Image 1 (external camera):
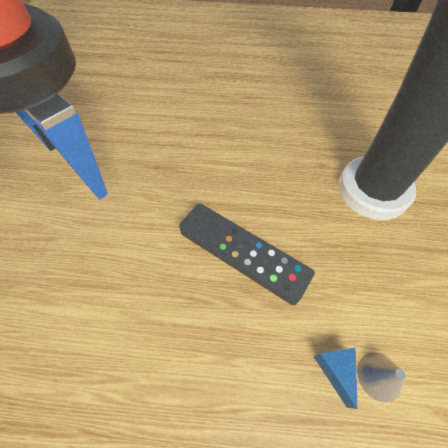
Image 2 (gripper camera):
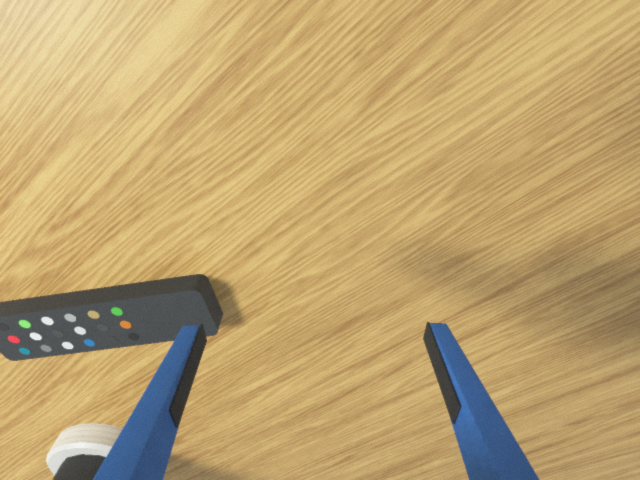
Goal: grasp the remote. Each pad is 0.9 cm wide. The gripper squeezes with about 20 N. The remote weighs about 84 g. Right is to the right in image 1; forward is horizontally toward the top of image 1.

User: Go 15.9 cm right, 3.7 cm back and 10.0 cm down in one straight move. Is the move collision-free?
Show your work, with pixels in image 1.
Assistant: Path of the gripper's tip: [76, 170] to [240, 252]
Height above the table: 9.6 cm to -0.4 cm
After 15.2 cm, a finger hits the remote at [236, 263].
Answer: No
